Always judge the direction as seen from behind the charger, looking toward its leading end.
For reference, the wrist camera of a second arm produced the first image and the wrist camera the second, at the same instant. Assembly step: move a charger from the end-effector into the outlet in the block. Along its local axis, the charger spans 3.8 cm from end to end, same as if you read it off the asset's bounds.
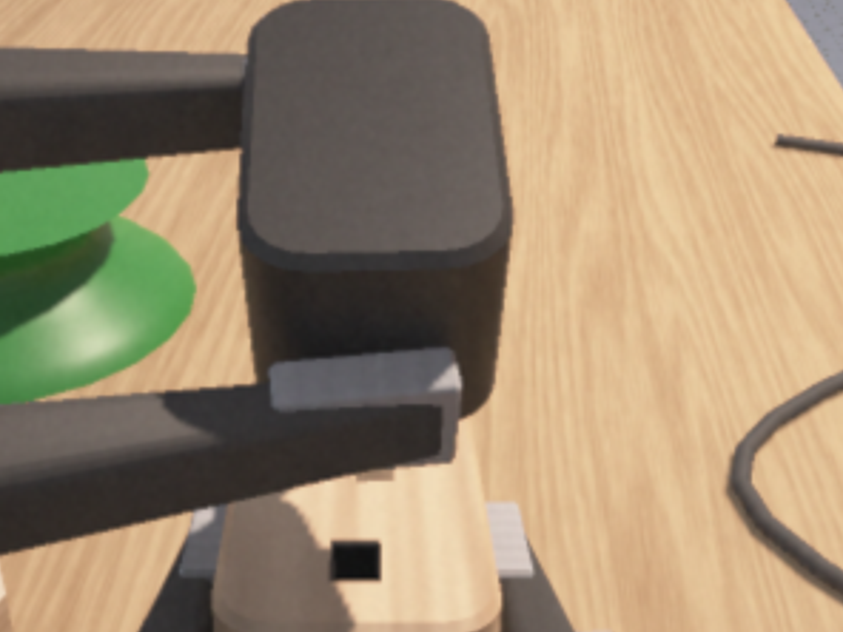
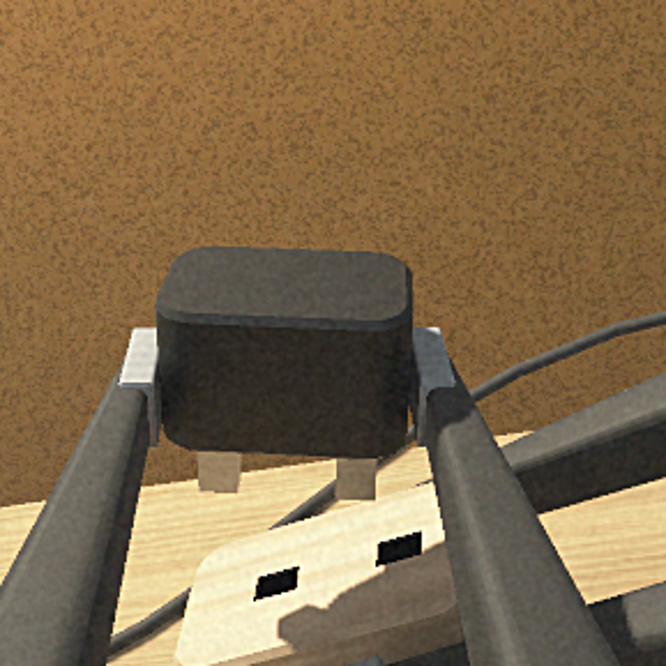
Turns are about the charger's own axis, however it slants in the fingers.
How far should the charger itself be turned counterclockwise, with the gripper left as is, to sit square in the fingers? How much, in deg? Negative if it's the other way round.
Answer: 5.4
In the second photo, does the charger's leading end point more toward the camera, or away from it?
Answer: Away
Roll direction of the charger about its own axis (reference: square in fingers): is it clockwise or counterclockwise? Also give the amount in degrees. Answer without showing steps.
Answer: Clockwise, 5.4°
